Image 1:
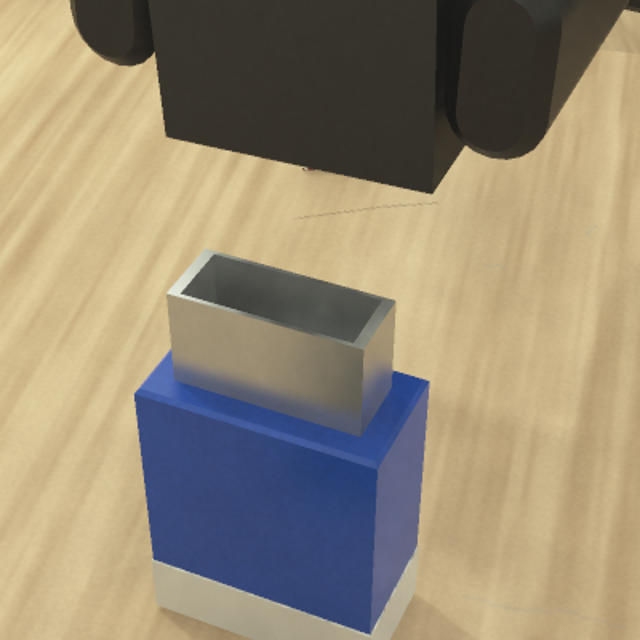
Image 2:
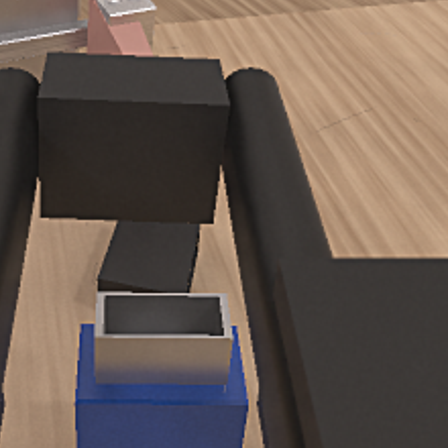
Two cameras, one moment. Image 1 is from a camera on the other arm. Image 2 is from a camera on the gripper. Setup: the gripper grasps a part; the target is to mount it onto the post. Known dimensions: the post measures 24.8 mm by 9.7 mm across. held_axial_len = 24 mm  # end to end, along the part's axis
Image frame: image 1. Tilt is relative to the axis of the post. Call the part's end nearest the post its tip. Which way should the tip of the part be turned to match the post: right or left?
Left
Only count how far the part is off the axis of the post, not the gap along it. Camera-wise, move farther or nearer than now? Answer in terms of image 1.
Farther
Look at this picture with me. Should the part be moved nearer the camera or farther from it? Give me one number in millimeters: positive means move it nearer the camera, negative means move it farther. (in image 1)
-6.6 mm
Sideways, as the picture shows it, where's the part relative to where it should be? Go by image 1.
Too far right
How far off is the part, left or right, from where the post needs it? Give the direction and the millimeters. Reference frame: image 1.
4.6 mm right
